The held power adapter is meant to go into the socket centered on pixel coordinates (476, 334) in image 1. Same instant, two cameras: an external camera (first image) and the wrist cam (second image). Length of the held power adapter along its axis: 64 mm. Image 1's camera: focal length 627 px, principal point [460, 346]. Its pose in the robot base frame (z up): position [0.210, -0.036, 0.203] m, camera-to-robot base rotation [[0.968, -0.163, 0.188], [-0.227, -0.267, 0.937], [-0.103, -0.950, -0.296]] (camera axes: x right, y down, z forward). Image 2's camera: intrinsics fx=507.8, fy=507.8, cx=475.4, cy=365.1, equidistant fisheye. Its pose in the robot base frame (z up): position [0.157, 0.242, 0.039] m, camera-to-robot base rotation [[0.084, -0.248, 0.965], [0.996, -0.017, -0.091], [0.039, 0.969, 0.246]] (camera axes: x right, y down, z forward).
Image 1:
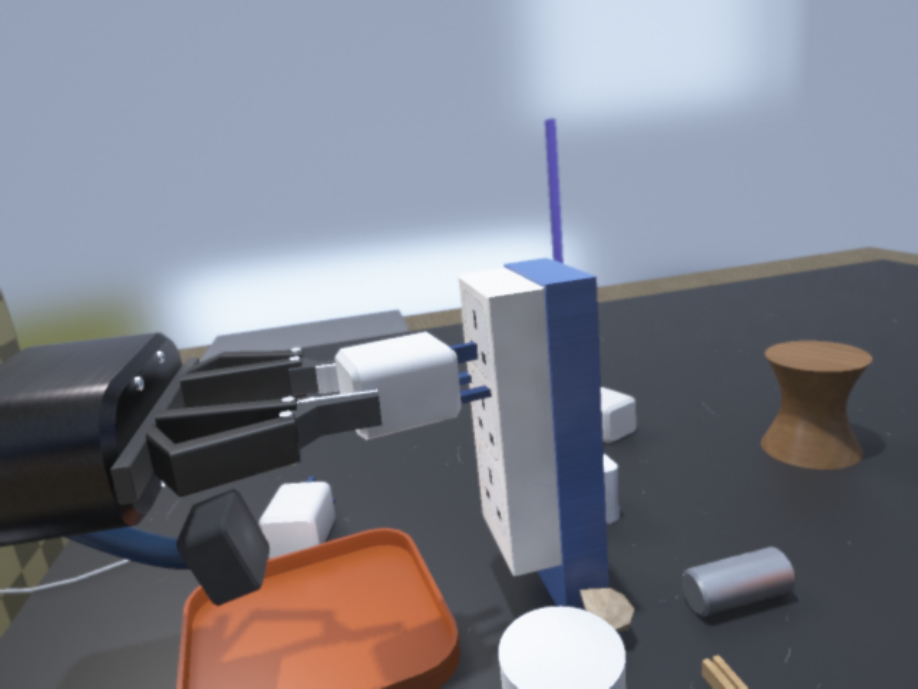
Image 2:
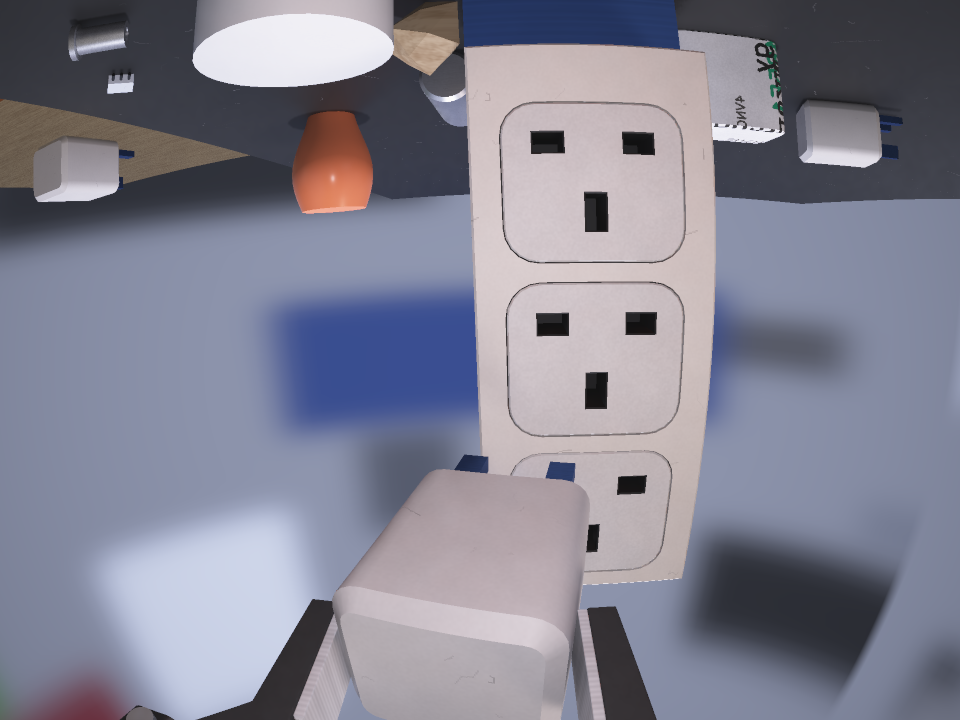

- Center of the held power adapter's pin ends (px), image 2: [519, 497]
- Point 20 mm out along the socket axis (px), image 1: [437, 340]
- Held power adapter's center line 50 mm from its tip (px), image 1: [377, 387]

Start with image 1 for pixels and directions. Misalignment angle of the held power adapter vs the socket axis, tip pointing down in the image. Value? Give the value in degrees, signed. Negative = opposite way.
-2

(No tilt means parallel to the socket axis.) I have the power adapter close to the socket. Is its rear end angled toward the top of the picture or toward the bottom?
Bottom
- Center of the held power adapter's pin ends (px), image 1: [477, 365]
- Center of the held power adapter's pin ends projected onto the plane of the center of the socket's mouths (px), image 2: [519, 488]
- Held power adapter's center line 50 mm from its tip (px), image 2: [465, 632]
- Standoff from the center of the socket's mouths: 5.4 mm

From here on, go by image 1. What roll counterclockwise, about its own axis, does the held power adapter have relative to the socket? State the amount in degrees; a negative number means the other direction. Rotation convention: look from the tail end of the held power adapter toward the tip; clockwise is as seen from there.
-1
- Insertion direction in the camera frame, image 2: [0.08, -0.25, 0.97]
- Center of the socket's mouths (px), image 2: [590, 516]

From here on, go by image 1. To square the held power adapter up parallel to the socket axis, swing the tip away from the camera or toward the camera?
Toward

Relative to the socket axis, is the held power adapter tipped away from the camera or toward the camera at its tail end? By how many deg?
Toward, 10°
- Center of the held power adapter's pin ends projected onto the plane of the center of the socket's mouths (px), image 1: [488, 363]

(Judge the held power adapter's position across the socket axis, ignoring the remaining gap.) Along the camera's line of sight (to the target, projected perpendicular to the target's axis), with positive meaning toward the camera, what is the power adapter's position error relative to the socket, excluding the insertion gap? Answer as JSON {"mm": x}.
{"mm": 15.9}

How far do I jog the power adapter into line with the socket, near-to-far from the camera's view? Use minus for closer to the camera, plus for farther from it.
+15.9 mm

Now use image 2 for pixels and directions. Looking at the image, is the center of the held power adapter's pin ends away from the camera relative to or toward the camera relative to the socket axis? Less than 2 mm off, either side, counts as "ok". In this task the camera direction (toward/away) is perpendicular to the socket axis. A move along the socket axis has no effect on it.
Toward

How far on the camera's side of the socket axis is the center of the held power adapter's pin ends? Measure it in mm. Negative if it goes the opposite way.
11.9

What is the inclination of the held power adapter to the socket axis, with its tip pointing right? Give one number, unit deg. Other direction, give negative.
10
